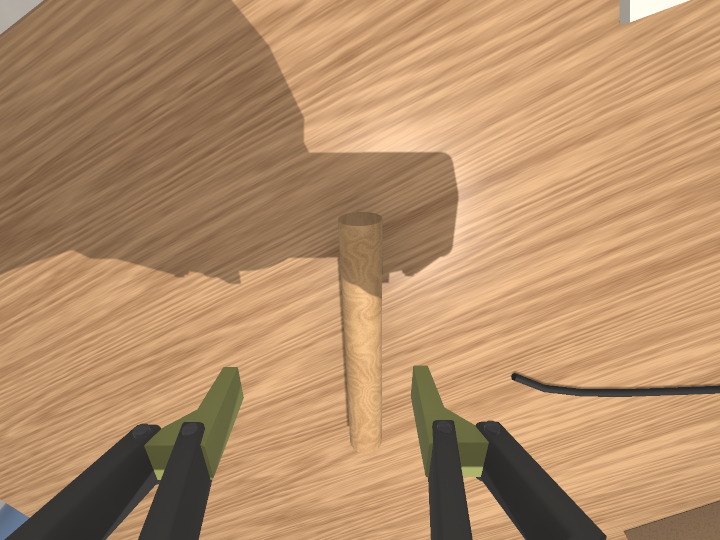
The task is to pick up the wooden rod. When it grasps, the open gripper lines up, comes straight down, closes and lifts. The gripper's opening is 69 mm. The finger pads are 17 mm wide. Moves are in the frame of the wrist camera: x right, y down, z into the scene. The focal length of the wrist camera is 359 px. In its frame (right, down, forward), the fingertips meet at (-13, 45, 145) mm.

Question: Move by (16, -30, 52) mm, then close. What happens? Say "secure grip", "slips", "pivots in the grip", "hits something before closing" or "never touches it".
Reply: secure grip

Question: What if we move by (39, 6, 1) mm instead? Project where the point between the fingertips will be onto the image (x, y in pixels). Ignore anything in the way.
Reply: (422, 395)

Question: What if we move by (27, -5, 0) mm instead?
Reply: (392, 369)

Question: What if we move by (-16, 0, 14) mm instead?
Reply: (293, 372)

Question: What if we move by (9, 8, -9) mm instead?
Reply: (348, 409)

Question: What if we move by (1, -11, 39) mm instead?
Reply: (335, 337)

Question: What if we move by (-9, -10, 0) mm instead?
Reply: (305, 357)

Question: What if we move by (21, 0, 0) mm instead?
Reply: (378, 382)
